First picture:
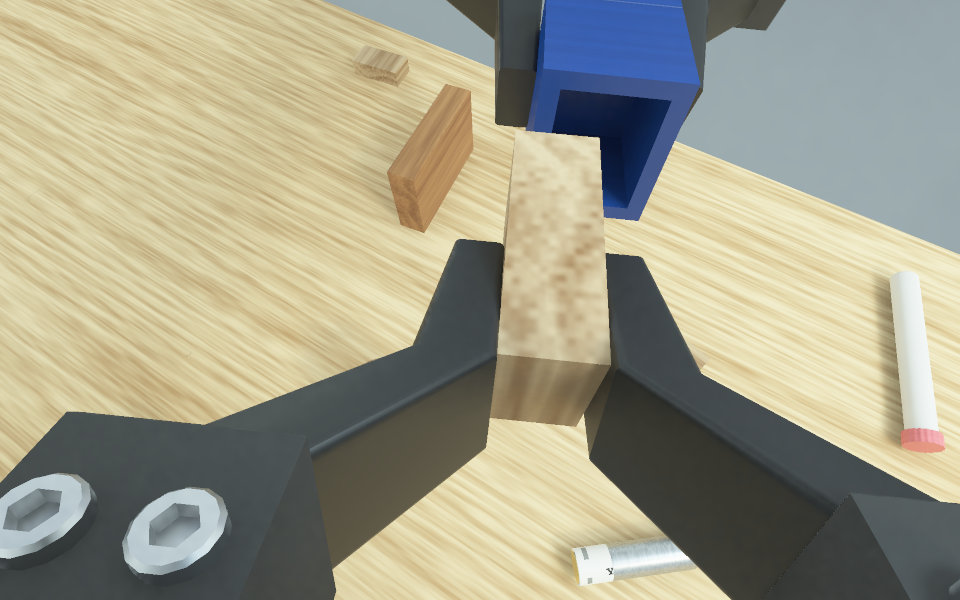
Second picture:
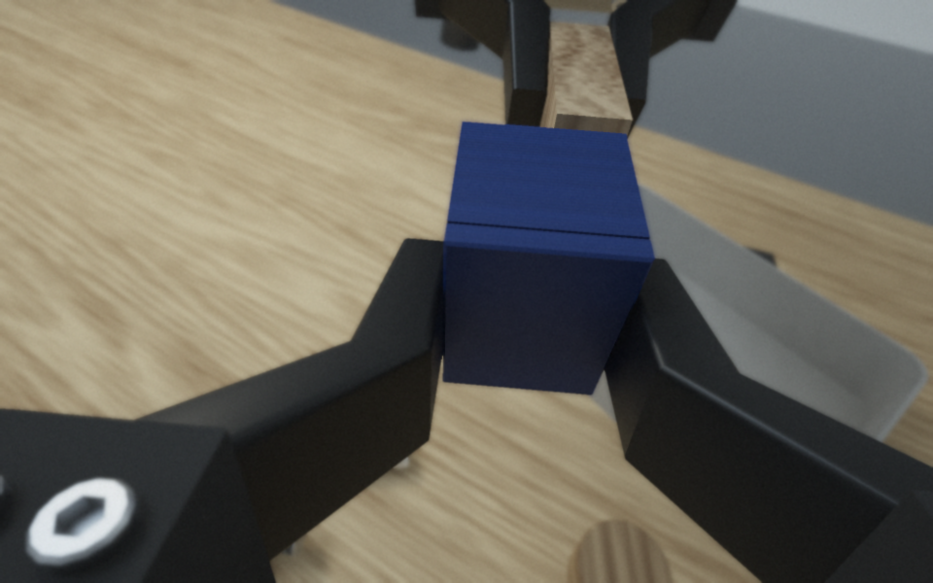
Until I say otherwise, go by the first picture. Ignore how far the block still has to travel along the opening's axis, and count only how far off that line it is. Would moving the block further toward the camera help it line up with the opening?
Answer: No

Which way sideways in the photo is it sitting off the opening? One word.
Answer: left
